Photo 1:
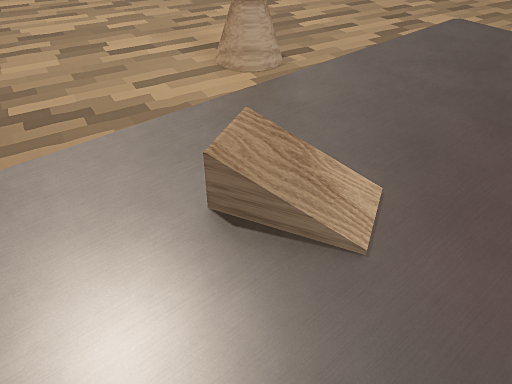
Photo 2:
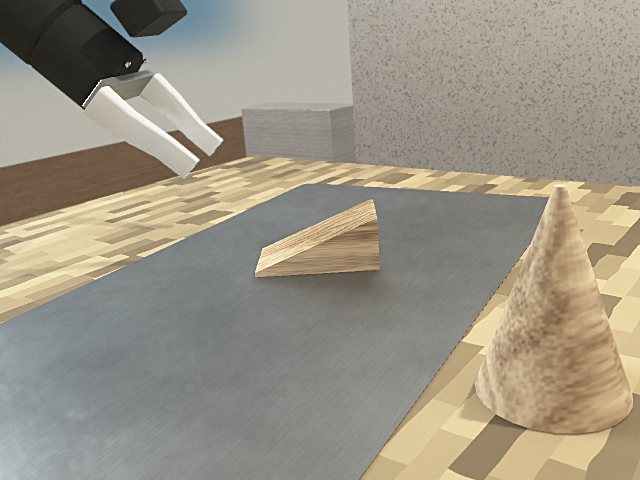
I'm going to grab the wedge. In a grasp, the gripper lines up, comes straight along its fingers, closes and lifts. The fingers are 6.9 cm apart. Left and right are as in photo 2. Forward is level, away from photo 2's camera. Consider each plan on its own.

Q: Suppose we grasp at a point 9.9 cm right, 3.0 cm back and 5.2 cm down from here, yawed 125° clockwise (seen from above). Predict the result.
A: It slips out as the fingers close.

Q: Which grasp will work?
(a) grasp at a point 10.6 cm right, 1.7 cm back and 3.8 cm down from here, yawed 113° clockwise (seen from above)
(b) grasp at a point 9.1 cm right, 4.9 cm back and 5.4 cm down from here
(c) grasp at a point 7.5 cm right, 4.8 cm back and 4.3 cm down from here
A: (b)

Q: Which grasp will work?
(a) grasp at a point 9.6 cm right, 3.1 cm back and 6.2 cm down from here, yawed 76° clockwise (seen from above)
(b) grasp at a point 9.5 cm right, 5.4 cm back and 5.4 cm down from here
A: (b)
